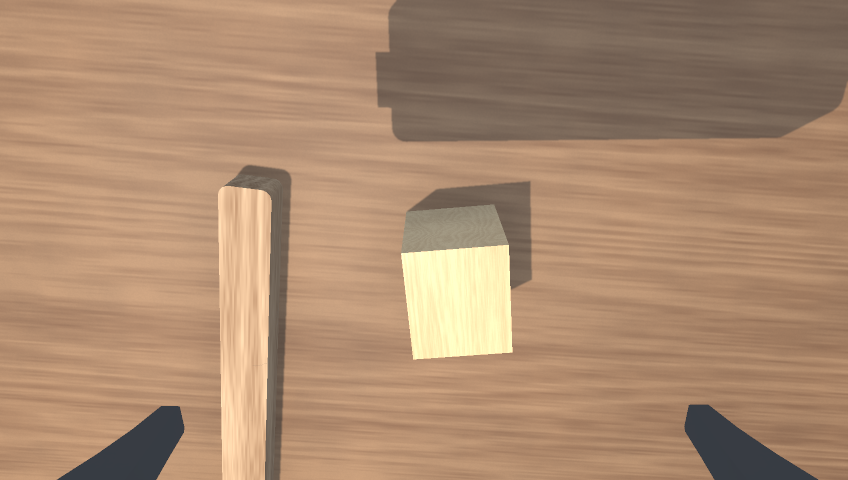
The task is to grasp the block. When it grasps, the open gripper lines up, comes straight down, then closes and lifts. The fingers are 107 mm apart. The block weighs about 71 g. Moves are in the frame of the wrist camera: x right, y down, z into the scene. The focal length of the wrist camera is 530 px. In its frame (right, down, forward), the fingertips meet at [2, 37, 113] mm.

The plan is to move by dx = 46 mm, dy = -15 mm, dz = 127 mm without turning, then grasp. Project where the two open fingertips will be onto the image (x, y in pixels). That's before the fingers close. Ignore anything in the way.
[411, 289] and [649, 288]

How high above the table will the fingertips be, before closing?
37 mm

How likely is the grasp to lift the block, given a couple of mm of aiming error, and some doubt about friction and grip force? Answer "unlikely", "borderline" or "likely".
borderline

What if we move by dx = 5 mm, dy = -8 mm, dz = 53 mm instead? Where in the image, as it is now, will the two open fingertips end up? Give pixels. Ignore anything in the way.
[273, 335] and [617, 333]

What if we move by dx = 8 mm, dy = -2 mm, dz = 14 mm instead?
[241, 390] and [689, 388]

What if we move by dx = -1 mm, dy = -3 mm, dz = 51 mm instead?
[254, 351] and [602, 349]

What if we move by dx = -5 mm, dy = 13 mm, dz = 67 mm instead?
[257, 390] and [573, 389]
